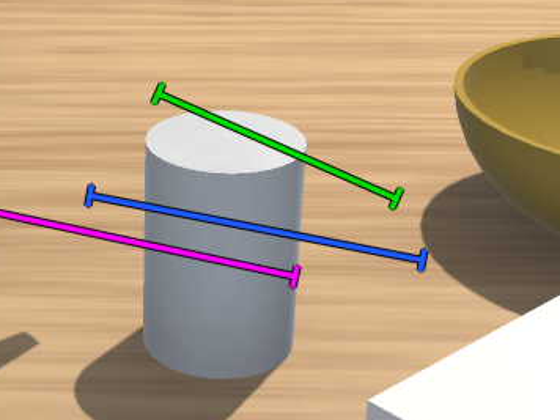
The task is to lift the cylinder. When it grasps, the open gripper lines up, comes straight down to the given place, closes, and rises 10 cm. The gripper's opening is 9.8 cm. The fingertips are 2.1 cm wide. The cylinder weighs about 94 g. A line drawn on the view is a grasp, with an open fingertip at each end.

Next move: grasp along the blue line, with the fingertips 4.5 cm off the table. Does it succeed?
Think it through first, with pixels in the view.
Open fingertips: (89, 195) and (422, 260)
Way in: clear.
The fingers overlap it by 2.0 cm from their tips.
Width at the pads: 4.4 cm
Once gripped, the pads press on it head-on.
Weight: about 94 g
Center of mass: (221, 242), 1.0 cm horizontally from the middle of where it's gripped
The pads can hold that.
Answer: Yes
